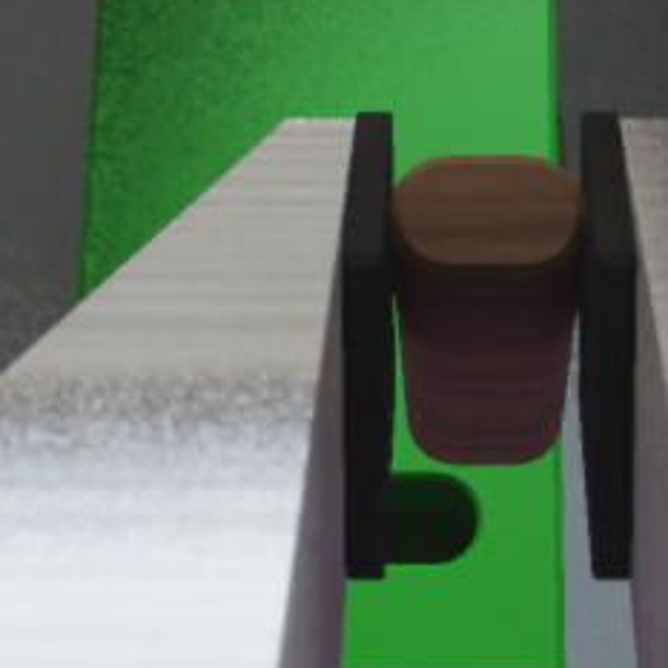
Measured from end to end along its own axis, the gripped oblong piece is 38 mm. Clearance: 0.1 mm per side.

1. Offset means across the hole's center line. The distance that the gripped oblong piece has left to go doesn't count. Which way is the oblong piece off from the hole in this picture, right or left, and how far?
Right, 4.8 mm

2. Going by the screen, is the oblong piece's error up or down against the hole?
The error is down on the screen.
